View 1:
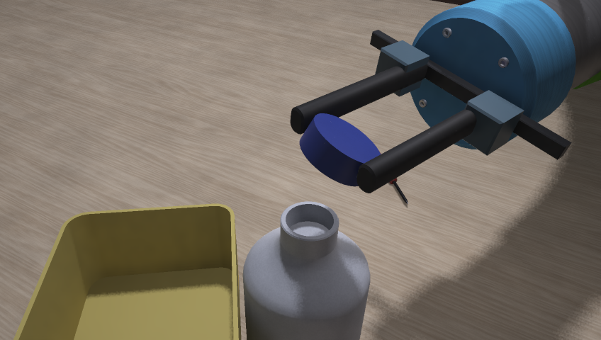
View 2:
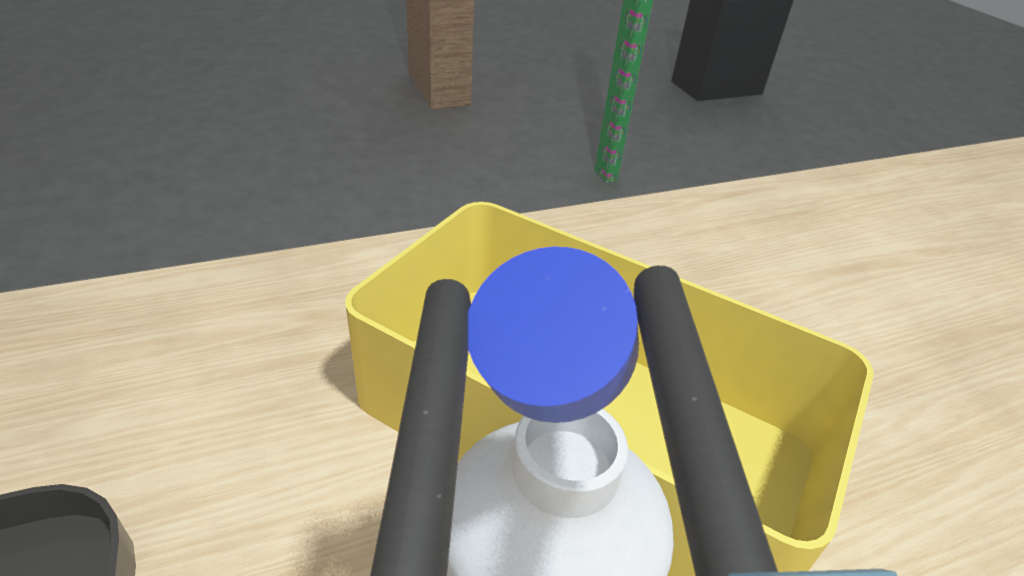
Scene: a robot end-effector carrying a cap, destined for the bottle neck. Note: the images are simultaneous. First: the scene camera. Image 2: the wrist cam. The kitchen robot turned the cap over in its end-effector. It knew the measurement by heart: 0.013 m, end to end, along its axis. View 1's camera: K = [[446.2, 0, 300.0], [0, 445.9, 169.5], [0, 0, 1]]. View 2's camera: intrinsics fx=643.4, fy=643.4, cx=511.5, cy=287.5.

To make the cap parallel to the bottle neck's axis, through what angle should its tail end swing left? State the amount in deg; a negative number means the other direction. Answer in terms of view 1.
28

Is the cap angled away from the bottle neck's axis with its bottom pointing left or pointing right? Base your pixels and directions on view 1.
Left

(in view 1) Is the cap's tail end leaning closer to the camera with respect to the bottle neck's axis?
No

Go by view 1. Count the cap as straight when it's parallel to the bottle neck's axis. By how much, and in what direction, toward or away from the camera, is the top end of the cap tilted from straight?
6° away from the camera

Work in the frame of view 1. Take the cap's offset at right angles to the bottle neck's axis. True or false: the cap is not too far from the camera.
True

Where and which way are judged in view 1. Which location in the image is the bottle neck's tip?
(309, 219)

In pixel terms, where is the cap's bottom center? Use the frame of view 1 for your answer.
(332, 159)

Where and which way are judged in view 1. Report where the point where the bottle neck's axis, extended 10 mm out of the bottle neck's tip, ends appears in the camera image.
(310, 204)

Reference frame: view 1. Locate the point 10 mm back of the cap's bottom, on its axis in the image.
(344, 143)

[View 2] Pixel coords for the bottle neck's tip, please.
(571, 440)

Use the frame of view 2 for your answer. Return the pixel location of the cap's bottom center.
(558, 344)

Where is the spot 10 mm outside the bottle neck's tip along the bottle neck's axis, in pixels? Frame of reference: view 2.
(576, 415)

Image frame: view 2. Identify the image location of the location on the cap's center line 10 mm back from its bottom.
(551, 327)

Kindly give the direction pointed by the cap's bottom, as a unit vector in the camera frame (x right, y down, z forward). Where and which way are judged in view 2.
[0.21, 0.44, 0.87]

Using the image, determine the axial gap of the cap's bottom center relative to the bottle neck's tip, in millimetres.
39.2

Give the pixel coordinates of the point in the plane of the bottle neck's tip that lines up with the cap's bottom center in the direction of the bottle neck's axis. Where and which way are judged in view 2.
(541, 452)

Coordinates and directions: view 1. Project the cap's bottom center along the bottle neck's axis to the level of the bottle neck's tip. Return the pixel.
(326, 224)

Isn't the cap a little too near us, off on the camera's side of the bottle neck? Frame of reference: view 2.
Yes

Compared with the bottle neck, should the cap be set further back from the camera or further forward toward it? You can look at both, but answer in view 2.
Further back

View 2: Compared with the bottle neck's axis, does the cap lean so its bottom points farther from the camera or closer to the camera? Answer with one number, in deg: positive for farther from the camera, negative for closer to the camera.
26

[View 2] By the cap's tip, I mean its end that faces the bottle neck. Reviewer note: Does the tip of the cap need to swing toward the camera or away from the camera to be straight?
The tip needs to swing 26° toward the camera.
